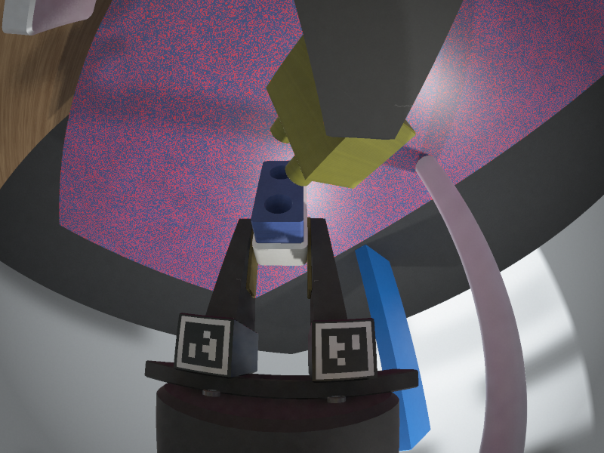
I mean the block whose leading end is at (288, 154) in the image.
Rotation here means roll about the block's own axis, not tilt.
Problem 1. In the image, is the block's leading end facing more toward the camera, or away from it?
away
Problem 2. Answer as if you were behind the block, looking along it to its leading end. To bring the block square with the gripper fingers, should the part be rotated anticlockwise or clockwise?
clockwise
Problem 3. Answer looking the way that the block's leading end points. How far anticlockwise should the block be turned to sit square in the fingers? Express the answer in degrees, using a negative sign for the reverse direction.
-25
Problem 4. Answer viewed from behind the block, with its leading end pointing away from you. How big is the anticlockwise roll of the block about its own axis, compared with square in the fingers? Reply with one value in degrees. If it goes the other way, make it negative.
25
